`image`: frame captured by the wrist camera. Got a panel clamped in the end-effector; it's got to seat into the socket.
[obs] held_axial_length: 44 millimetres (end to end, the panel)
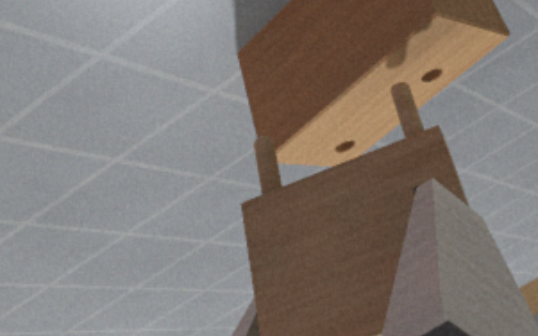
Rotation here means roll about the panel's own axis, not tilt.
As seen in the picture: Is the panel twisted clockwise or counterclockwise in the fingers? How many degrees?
Clockwise, 27 degrees
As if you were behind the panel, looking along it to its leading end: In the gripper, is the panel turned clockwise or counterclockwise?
Clockwise
